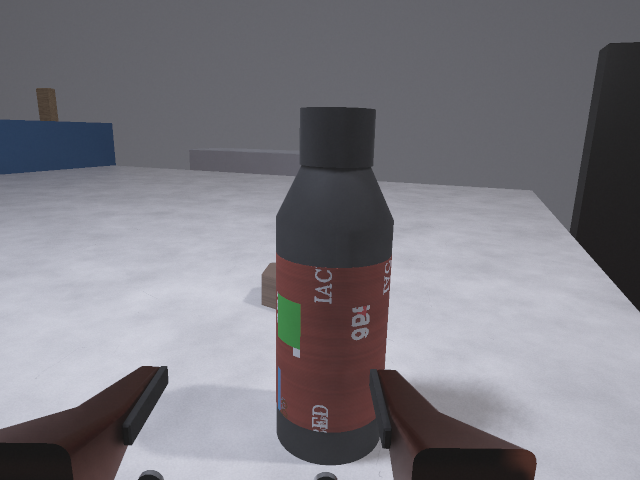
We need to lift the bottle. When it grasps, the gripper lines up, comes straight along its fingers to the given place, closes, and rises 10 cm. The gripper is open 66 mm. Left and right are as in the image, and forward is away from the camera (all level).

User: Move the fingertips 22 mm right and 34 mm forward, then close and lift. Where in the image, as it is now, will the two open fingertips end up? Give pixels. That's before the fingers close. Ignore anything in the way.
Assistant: (250, 329) and (413, 332)

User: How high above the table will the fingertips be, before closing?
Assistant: 48 mm

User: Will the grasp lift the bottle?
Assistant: Yes.

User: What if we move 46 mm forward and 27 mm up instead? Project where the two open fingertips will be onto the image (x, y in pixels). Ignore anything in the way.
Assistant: (201, 257) and (360, 260)

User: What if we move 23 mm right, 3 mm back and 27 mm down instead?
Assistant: (238, 451) and (433, 453)
